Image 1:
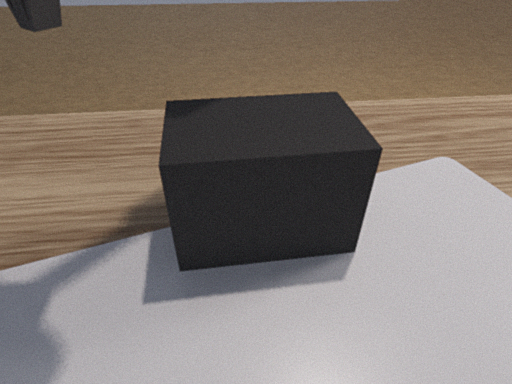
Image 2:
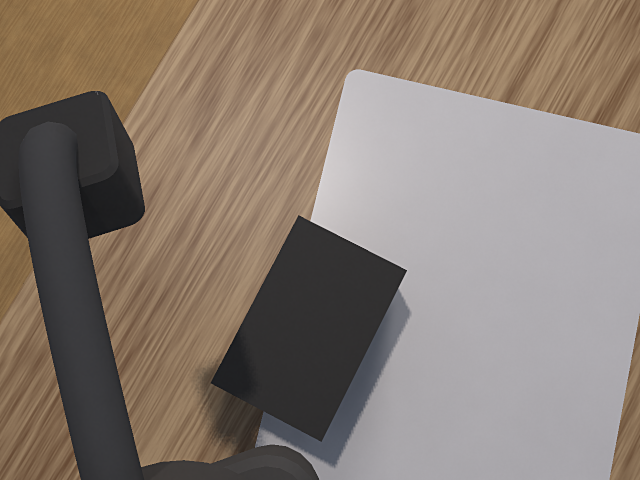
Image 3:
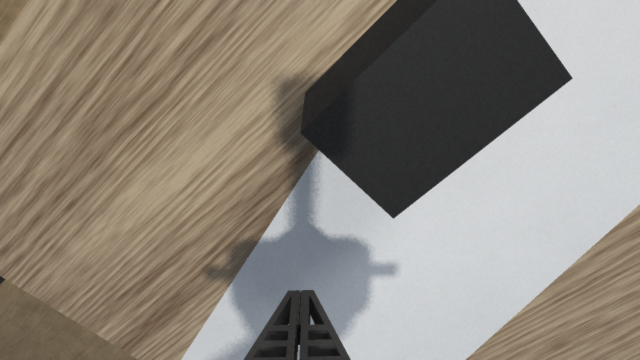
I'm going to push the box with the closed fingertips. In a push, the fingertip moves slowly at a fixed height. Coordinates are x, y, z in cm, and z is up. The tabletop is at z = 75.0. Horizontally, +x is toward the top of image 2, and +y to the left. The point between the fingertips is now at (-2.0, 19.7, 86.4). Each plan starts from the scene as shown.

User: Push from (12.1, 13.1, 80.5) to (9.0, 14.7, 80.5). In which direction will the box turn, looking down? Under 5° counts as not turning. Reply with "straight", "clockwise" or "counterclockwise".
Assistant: straight

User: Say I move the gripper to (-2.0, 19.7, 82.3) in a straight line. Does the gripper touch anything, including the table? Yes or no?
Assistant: No

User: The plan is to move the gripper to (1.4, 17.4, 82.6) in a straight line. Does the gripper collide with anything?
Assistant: No.

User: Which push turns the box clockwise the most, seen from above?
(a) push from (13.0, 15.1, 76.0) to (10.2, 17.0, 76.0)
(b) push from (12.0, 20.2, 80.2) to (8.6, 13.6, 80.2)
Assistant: (b)

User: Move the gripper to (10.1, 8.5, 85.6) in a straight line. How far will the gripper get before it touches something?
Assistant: All the way
